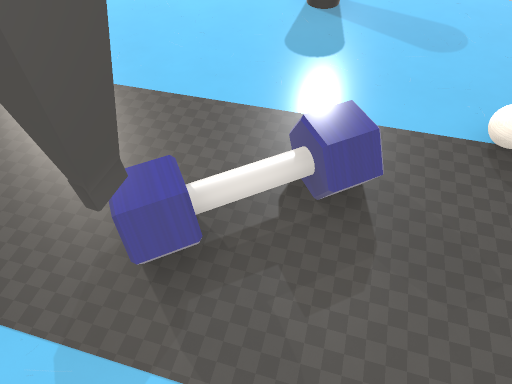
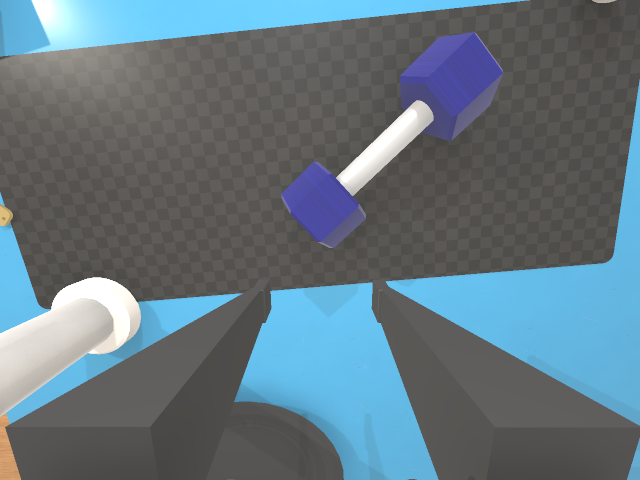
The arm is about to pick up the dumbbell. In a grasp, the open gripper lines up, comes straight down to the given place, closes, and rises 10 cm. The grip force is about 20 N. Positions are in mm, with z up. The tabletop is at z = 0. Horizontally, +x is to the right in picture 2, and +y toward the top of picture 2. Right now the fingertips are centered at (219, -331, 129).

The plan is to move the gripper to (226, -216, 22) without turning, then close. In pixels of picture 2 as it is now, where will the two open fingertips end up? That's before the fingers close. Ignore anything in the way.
(295, 138) and (362, 137)

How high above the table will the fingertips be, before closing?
22 mm

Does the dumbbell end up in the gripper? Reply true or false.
false
